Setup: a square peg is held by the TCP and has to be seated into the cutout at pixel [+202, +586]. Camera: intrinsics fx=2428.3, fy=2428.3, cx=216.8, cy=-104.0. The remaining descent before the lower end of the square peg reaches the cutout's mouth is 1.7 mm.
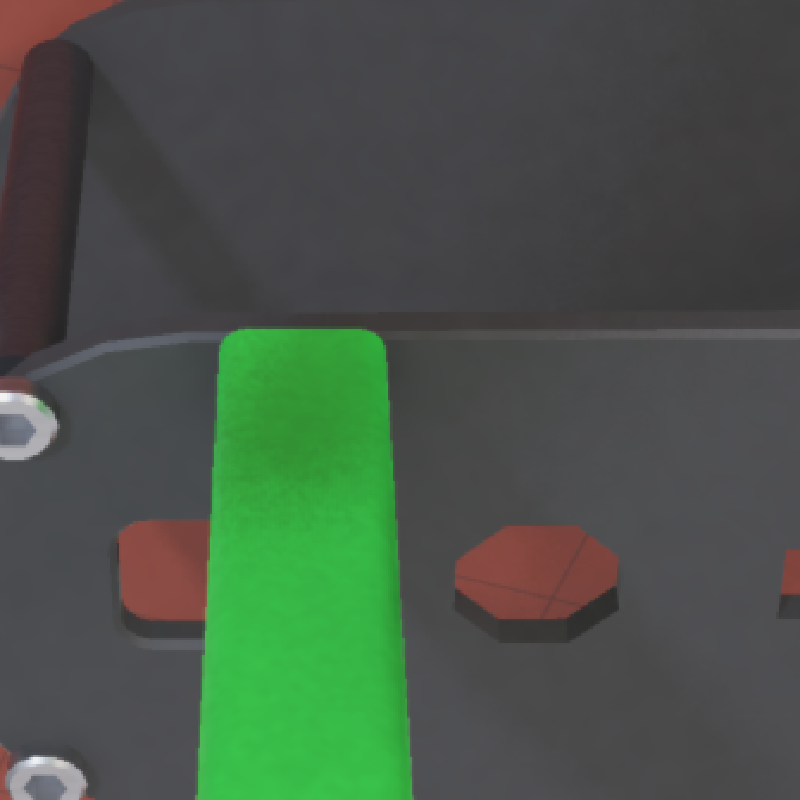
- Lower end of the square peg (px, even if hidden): [302, 393]
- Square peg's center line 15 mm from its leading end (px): [303, 567]
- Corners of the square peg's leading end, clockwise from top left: [229, 331], [375, 331], [375, 453], [231, 453]
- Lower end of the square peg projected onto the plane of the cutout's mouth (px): [302, 372]
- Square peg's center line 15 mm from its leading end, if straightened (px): [305, 600]

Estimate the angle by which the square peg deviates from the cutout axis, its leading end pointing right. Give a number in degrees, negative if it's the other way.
1

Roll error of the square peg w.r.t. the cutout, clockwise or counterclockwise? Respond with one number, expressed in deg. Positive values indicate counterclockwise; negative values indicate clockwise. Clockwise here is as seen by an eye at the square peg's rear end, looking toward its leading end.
0

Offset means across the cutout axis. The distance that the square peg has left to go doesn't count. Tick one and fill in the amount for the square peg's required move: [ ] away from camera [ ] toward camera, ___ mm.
Away from camera, 17.2 mm

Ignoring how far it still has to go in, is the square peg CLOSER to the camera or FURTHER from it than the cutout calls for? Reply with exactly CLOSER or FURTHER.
CLOSER

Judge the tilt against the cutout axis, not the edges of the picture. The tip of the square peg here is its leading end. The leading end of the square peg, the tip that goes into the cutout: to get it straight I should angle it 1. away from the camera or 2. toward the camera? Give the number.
2
